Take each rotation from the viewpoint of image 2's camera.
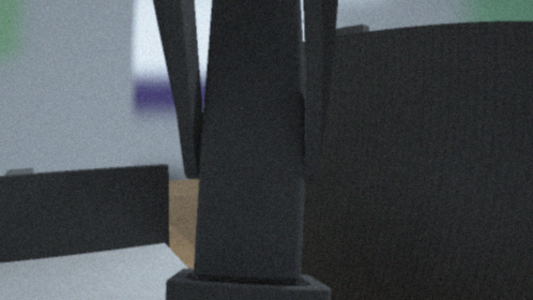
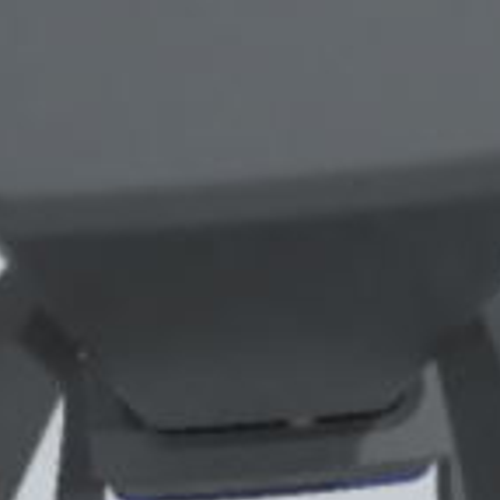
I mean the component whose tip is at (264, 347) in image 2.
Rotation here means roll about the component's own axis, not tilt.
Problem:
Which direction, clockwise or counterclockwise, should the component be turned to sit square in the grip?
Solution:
clockwise
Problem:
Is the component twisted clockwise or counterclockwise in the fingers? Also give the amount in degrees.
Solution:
counterclockwise, 10 degrees
